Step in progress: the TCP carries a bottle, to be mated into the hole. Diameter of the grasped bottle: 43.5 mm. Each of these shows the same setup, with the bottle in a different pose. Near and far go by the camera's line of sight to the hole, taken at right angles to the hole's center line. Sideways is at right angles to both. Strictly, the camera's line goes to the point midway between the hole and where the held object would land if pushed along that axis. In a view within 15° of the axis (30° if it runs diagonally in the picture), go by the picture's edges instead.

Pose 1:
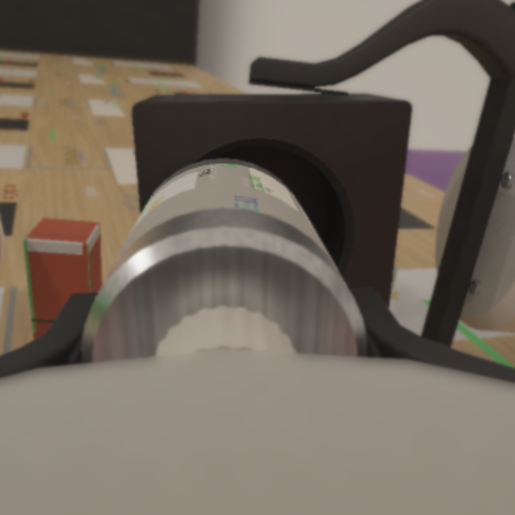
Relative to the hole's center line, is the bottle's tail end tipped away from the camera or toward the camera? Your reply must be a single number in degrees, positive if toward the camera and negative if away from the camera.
0
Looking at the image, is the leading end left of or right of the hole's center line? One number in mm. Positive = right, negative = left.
-9.1
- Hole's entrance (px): (257, 239)

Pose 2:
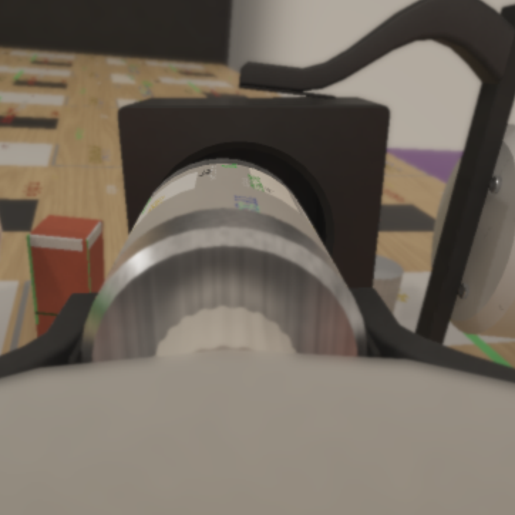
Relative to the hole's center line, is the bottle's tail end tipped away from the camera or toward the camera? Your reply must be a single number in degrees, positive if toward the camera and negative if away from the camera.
1
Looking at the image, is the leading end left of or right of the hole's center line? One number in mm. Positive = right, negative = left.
-4.2
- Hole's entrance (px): (239, 239)

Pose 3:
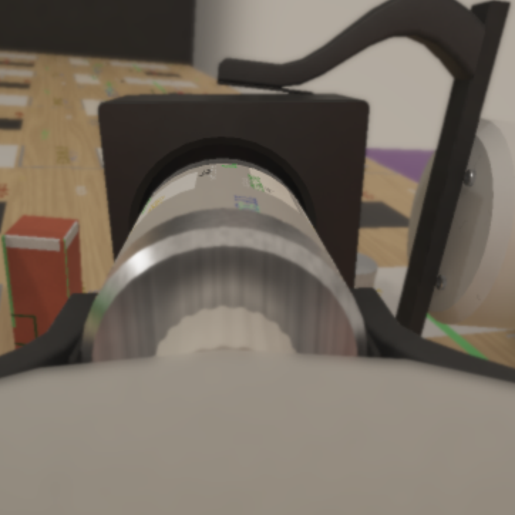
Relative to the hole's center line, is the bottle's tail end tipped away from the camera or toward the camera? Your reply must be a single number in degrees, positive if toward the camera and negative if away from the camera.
0
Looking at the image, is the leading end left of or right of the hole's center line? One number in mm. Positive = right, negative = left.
0.0
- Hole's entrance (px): (223, 235)

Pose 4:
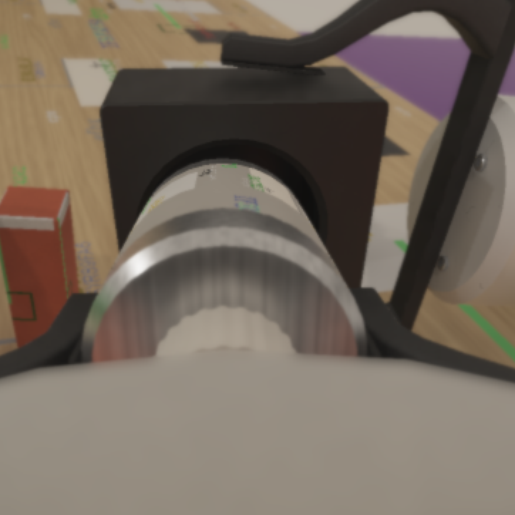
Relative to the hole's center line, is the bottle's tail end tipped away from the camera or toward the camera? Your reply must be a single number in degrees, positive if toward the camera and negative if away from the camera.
11
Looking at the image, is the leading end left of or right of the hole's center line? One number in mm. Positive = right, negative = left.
-2.8
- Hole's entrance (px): (232, 235)

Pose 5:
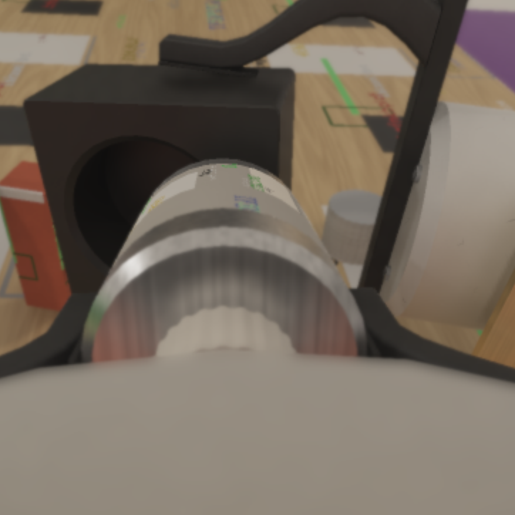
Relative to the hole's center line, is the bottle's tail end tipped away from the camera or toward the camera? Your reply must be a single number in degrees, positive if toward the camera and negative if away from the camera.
17
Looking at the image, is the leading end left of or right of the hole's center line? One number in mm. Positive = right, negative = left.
20.2
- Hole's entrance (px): (148, 223)

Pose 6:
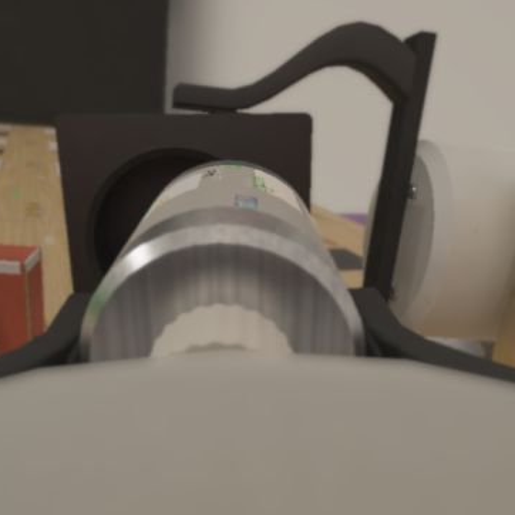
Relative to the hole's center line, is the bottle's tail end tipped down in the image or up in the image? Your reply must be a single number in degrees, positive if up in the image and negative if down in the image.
-6
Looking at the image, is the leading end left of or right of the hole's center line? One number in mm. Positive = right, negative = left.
13.5
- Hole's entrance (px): (178, 243)

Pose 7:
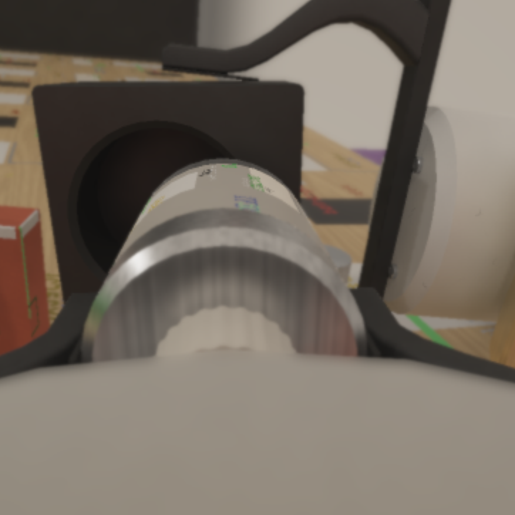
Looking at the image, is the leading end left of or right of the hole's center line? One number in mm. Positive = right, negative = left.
16.9
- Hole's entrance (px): (162, 220)

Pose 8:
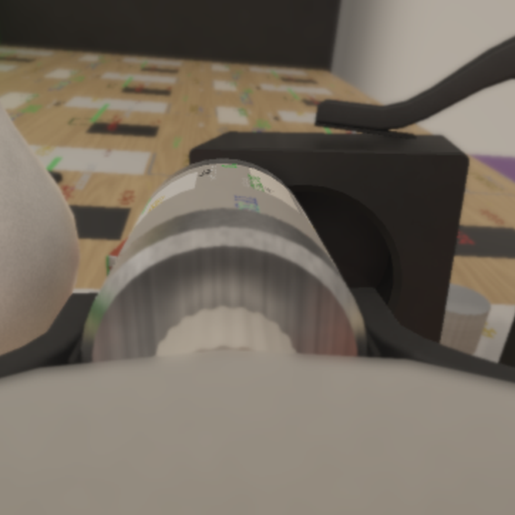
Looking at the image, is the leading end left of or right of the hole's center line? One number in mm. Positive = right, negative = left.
-23.1
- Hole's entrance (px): (302, 281)
